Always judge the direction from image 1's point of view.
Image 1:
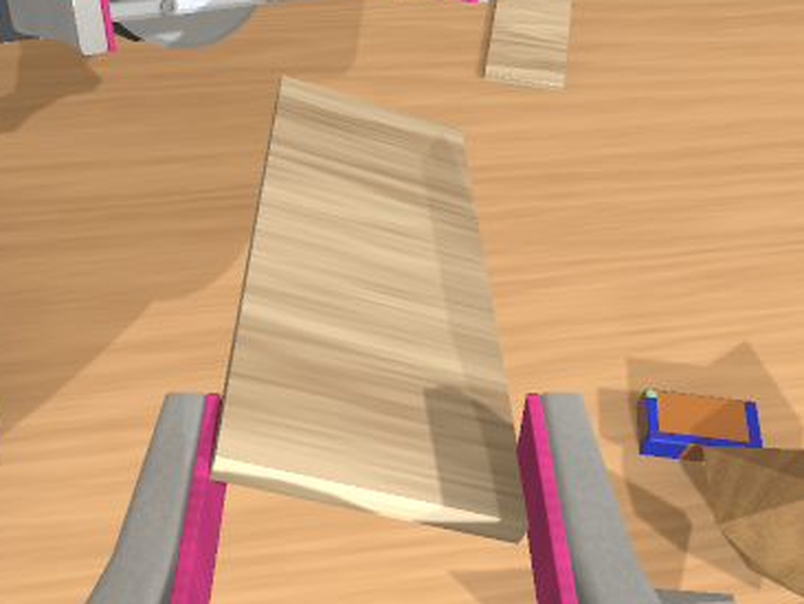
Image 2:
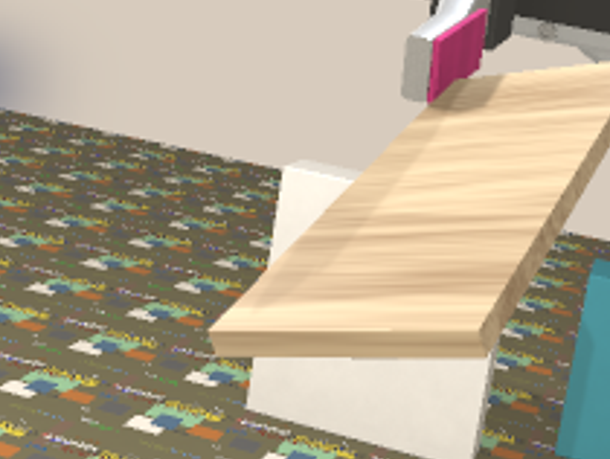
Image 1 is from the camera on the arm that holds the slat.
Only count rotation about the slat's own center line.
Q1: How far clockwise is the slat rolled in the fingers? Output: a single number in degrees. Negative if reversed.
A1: 19
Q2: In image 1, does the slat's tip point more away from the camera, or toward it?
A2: away
